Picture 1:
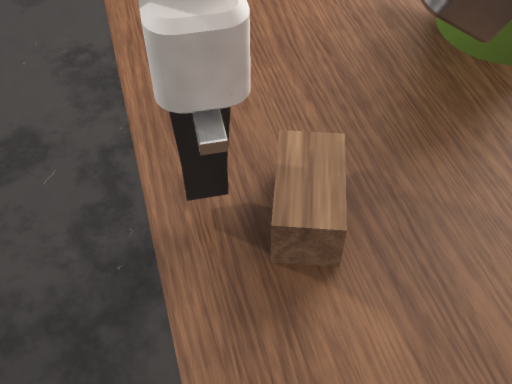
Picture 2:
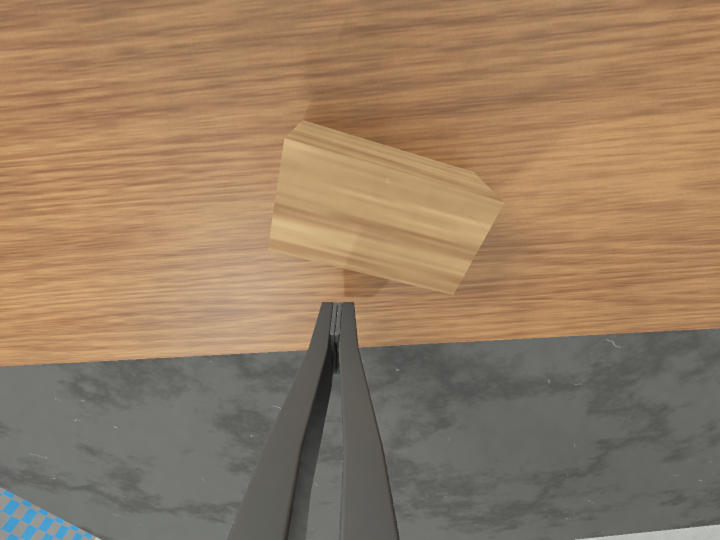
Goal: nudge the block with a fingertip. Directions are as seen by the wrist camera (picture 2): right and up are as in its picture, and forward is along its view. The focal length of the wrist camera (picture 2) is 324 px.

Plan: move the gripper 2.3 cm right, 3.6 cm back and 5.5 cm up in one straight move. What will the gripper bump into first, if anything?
The block

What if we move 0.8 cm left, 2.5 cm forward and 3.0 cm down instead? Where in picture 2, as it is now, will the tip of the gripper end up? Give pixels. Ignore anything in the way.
(325, 375)

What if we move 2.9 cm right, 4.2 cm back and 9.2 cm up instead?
(432, 16)
